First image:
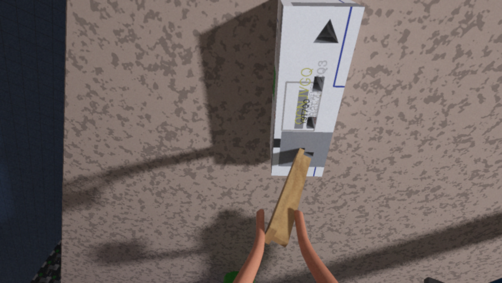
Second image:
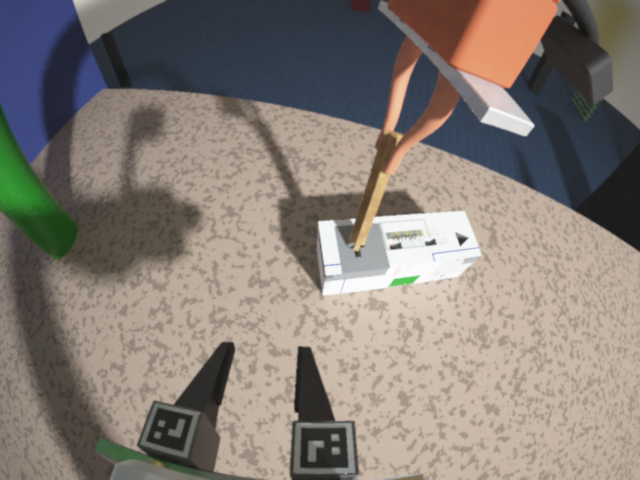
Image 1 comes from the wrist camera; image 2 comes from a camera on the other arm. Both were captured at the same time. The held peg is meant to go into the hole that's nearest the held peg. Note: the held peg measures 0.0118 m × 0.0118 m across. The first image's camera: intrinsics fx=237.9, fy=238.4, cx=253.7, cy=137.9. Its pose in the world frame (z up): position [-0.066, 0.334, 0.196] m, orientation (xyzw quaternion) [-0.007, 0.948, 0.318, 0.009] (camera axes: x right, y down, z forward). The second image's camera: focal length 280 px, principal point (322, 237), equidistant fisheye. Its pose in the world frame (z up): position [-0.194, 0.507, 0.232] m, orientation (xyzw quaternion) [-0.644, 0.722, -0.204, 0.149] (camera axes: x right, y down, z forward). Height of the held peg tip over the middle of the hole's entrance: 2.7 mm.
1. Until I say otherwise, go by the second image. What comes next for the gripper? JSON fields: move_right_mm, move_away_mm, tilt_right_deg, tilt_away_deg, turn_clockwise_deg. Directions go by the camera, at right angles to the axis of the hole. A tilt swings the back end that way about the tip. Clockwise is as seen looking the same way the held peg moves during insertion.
{"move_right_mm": 1.5, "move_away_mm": -1.5, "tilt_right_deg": -1, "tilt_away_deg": -21, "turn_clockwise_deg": -17}
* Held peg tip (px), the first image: (303, 156)
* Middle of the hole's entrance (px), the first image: (305, 154)
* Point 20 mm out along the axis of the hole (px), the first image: (309, 171)
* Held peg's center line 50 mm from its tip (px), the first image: (291, 194)
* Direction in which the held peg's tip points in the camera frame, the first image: [0.33, -0.41, 0.85]
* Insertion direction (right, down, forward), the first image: [0.02, -0.60, 0.80]
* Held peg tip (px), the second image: (356, 245)
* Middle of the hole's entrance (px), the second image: (357, 249)
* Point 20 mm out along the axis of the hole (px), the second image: (361, 236)
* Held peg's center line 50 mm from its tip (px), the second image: (376, 188)
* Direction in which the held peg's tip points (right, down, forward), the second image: [-0.18, 0.74, 0.64]
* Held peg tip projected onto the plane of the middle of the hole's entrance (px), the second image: (355, 247)
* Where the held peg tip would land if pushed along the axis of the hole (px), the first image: (303, 154)
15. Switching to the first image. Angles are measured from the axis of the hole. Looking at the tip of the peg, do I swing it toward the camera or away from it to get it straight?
Toward
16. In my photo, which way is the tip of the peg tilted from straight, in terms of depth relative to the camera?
Away from the camera
